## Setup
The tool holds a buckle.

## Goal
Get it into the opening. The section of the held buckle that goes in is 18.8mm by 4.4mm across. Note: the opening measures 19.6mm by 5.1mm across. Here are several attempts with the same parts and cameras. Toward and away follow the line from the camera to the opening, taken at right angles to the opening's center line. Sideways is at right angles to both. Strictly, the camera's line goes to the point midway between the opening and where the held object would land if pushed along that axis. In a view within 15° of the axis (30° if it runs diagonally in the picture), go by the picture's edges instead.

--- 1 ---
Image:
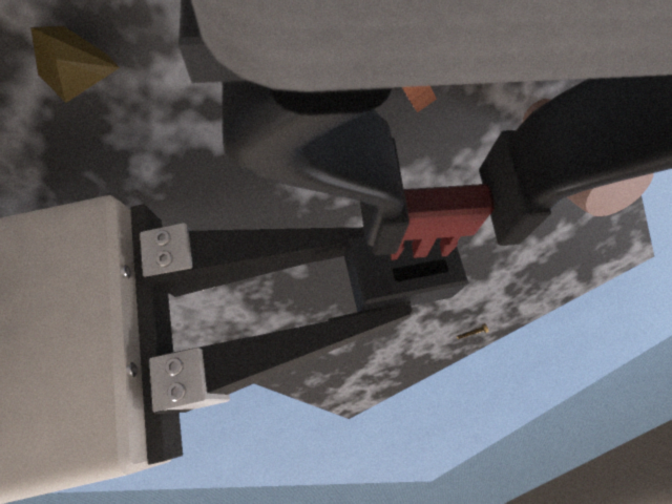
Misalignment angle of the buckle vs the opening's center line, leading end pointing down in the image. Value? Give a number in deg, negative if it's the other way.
-1.4

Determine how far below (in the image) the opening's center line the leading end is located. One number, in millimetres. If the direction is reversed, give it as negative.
1
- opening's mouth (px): [420, 270]
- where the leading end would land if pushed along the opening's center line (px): [404, 271]
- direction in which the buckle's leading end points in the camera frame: [0.02, 0.32, 0.95]

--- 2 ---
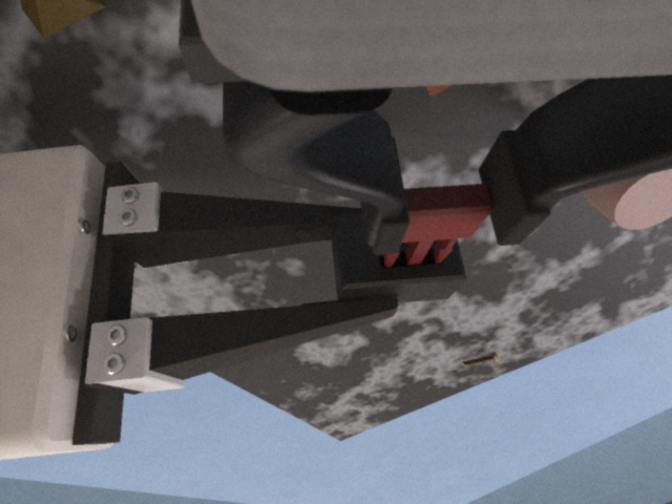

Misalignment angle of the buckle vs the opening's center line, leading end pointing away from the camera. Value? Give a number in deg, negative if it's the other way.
0.0
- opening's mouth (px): [411, 257]
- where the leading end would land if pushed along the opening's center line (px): [412, 258]
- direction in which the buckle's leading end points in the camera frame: [-0.04, 0.39, 0.92]

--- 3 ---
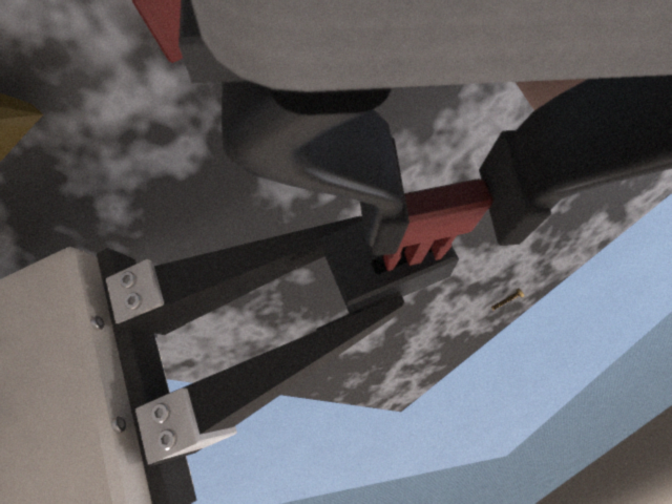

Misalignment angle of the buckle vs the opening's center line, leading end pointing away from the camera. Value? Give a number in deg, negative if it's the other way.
-5.5

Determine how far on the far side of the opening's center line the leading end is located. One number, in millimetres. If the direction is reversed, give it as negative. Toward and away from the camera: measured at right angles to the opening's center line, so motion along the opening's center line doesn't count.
-1
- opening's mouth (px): [402, 255]
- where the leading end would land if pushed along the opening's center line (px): [411, 262]
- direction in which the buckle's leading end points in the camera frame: [-0.04, 0.39, 0.92]

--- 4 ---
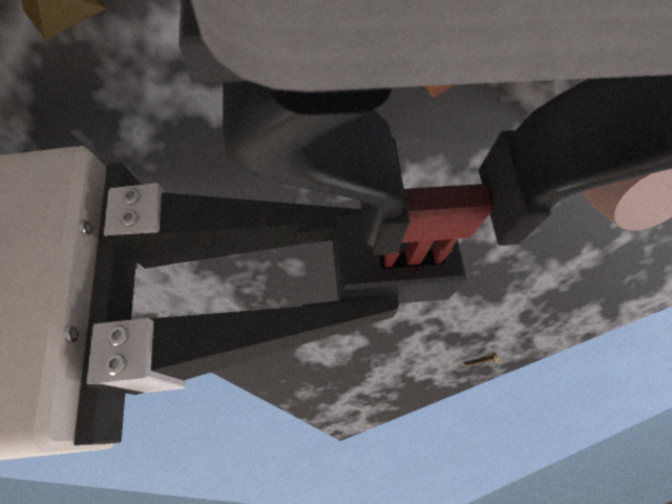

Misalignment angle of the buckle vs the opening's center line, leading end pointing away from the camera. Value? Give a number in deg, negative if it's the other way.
0.0

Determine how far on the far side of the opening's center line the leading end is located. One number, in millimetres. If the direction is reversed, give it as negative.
0
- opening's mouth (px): [412, 258]
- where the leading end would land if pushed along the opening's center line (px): [412, 258]
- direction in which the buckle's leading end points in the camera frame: [-0.04, 0.39, 0.92]

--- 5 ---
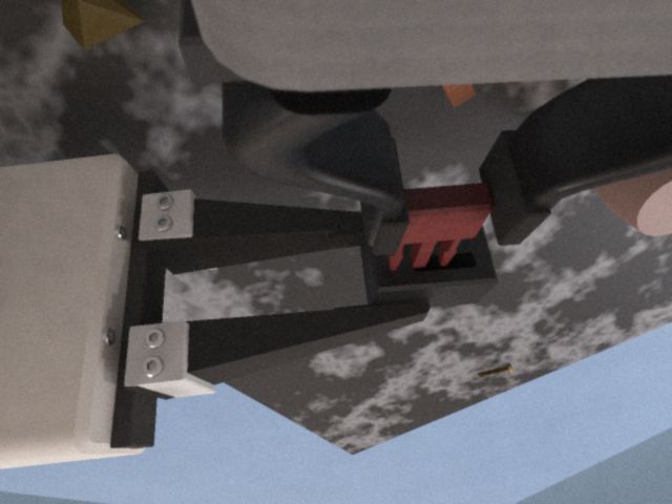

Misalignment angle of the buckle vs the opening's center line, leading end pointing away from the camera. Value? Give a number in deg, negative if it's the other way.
1.4

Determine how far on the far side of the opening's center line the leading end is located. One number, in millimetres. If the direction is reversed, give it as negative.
-5
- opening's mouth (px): [443, 261]
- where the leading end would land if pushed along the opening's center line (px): [415, 264]
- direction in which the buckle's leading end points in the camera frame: [0.00, 0.42, 0.91]

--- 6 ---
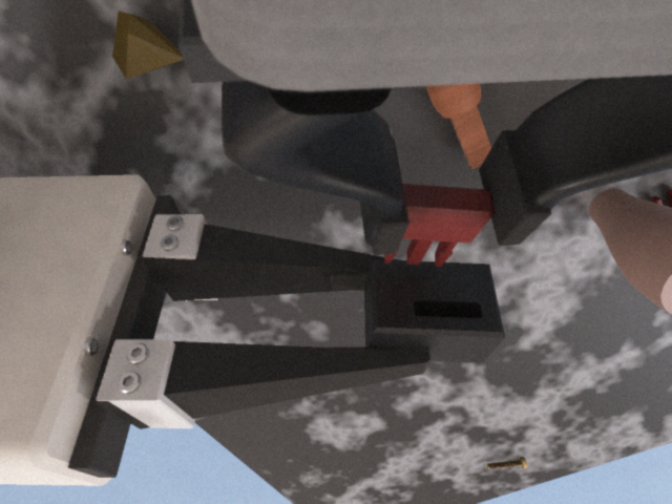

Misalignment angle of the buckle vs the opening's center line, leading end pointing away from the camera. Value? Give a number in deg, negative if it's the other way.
10.6

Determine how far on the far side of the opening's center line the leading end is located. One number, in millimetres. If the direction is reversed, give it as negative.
9
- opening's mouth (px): [448, 309]
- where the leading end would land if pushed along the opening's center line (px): [410, 265]
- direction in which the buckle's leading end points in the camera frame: [-0.04, 0.39, 0.92]

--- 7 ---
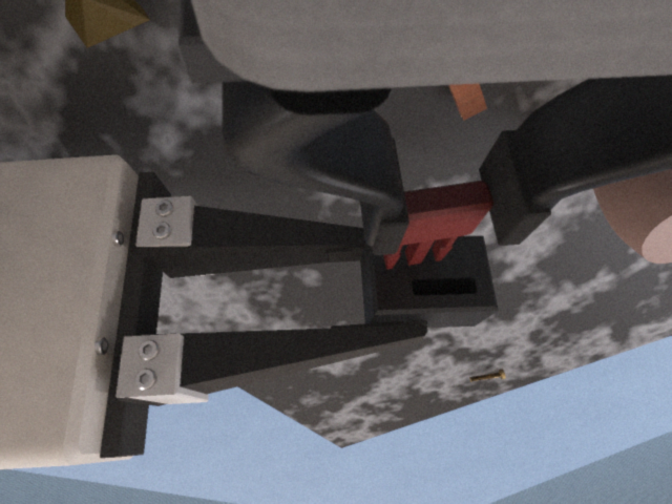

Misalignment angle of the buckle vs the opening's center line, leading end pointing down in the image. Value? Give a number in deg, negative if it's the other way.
0.2

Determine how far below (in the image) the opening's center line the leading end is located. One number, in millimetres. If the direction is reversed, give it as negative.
-8
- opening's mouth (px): [444, 286]
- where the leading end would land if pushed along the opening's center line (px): [410, 261]
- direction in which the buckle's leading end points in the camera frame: [-0.04, 0.39, 0.92]

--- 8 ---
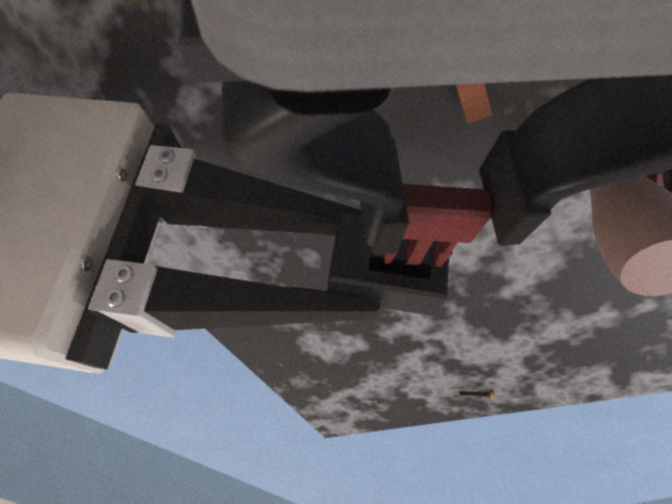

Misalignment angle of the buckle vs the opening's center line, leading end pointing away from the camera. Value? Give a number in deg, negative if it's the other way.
0.0
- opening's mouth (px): [400, 267]
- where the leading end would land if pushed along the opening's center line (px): [407, 267]
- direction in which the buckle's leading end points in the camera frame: [-0.04, 0.39, 0.92]
